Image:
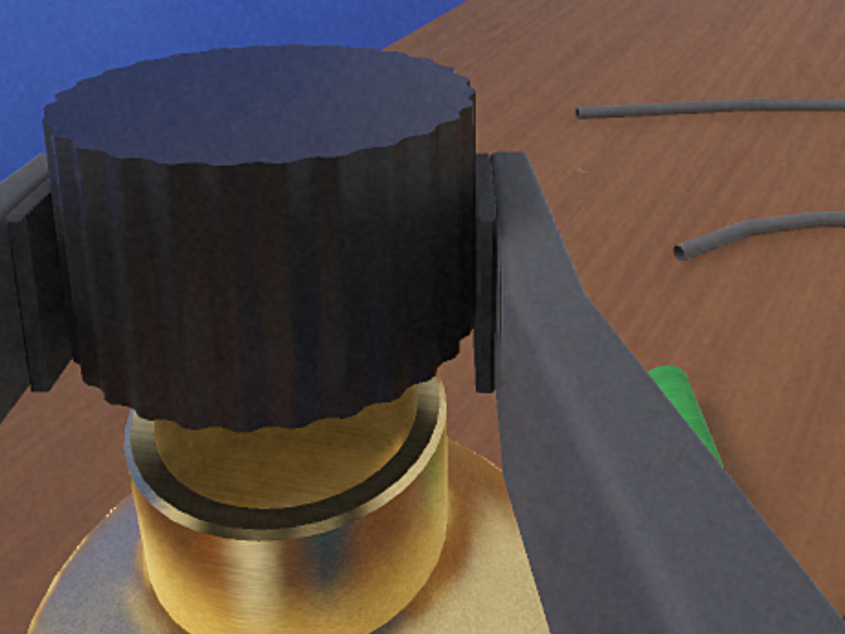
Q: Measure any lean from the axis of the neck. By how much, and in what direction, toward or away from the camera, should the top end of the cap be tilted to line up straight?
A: 8° toward the camera

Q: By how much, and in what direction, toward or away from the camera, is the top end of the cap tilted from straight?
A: 8° away from the camera

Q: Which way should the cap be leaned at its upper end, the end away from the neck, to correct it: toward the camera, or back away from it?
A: Toward the camera

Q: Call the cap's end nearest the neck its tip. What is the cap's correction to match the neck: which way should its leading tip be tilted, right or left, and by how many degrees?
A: Right, 2 degrees

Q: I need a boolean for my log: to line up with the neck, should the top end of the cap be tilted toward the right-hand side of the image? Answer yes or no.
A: no
